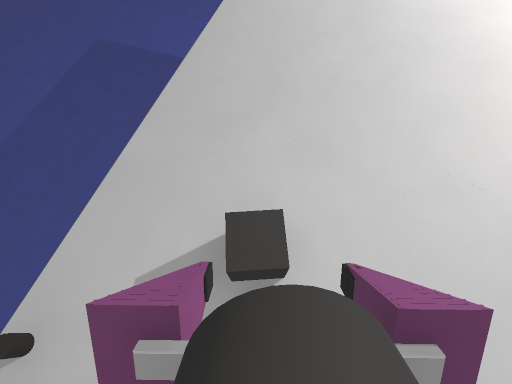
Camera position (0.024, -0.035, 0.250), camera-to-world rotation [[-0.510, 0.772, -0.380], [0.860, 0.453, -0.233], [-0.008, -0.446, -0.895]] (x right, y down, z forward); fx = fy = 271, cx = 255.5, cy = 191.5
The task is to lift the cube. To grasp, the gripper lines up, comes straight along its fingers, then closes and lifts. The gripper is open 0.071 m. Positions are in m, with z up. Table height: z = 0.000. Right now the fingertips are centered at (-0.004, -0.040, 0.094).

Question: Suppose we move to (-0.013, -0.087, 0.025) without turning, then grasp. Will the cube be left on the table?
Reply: Yes
